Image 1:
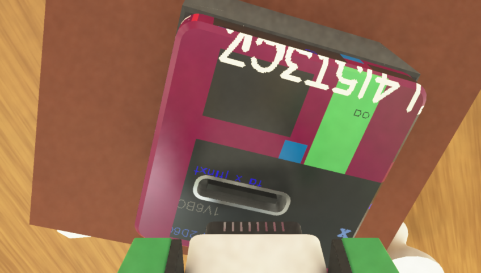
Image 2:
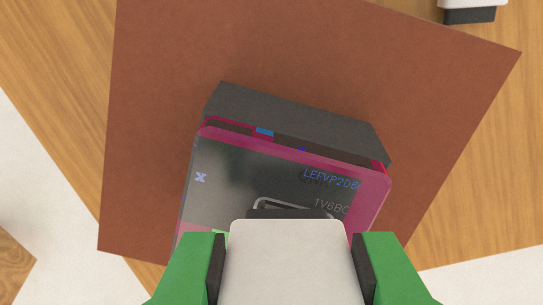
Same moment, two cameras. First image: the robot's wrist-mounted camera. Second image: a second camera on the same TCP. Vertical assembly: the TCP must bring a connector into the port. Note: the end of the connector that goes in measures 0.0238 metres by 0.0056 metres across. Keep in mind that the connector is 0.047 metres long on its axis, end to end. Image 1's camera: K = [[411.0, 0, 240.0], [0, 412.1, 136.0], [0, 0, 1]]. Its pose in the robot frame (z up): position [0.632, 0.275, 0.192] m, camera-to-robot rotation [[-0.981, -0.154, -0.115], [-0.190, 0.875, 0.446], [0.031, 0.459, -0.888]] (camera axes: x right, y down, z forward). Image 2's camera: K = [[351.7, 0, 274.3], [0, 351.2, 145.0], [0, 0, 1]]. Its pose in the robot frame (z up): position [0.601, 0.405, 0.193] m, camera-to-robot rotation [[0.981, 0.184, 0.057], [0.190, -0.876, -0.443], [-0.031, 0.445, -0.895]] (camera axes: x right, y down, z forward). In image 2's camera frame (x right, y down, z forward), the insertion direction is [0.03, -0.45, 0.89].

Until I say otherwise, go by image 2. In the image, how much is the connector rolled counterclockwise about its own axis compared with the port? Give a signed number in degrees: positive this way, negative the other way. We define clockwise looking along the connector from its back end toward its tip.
16
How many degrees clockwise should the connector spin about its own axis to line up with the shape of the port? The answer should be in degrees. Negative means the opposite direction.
16
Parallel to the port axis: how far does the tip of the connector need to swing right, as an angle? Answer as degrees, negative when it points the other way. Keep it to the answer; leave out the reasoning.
2
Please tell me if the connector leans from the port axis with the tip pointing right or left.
left
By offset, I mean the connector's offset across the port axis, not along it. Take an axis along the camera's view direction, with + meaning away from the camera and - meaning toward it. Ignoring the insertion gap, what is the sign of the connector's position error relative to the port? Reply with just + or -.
-
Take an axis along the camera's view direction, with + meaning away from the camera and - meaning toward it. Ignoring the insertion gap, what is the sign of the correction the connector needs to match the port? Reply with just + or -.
+
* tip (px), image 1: x=253, y=229
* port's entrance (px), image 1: x=242, y=195
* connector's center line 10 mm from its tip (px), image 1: x=254, y=257
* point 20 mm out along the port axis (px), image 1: x=245, y=249
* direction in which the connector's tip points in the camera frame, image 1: [0.00, -0.45, 0.89]
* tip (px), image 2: x=285, y=215
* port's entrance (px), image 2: x=293, y=214
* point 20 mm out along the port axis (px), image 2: x=295, y=261
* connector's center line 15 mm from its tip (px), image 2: x=287, y=252
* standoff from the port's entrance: 7.3 mm
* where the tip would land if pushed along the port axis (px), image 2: x=286, y=200
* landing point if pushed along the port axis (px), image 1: x=251, y=211
